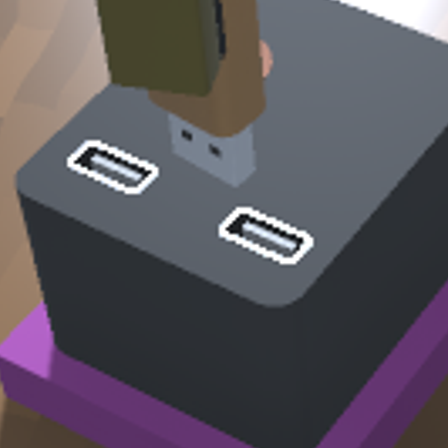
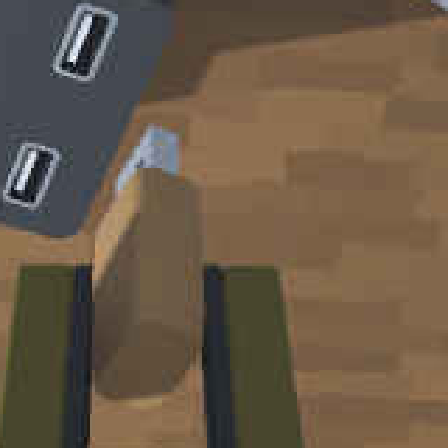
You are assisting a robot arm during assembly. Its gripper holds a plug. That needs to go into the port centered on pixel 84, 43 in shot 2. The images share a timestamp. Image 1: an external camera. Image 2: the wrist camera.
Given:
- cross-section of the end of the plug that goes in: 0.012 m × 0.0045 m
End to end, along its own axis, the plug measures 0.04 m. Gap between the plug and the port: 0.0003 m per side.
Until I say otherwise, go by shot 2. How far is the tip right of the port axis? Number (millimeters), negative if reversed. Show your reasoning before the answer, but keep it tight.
Tip at [146, 157], port at [84, 43]
Gap along the axis ≈ 26.0 mm
Pushed straight in, it lands at [147, 60]
Its miss has a component of 63.9 px right
Scale that way ≈ 5.99 px/mm
Offset = 63.9 / 5.99 = 10.7 mm
=> 10.7
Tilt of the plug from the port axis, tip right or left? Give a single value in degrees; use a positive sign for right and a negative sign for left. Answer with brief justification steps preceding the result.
Tip at [146, 157]
30 mm back along its center line: [147, 306]
If it were straight, that would be at [144, 307]
The difference has a component of 2.5 px right
At about 7.92 px/mm, that's 2.5 / 7.92 = 0.3 mm
Its rear end leans asin(0.3 / 30) = 1° that way, so its tip points left
=> -1
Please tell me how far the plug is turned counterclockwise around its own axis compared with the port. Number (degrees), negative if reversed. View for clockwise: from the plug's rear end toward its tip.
-6
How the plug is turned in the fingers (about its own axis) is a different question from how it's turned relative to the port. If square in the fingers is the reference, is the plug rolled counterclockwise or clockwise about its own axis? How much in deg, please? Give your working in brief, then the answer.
Across its tip, its midline runs from [133, 152] to [160, 163]
Square in the fingers, that would run from [131, 157] to [161, 157]
So it's rolled about 26° clockwise
=> 26° clockwise
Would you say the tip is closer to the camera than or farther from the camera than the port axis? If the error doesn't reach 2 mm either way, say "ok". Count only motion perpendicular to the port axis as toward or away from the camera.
farther
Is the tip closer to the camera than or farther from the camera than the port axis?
farther
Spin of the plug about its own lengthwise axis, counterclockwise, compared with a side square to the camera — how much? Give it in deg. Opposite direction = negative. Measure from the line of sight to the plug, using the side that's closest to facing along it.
-27
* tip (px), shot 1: [214, 162]
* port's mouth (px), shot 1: [265, 235]
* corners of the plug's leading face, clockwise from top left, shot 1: [173, 153], [193, 136], [256, 171], [236, 189]
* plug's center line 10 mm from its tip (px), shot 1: [208, 112]
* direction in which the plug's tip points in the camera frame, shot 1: [-0.01, 0.63, 0.77]
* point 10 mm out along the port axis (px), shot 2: [81, 77]
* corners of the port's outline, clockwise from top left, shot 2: [82, 8], [112, 17], [87, 77], [58, 68]
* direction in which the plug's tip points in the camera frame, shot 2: [0.01, -0.54, 0.84]
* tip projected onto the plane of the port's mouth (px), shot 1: [229, 280]
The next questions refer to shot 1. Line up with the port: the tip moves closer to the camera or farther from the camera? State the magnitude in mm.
8.9 mm farther
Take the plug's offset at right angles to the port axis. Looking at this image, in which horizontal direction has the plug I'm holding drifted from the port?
To the left.
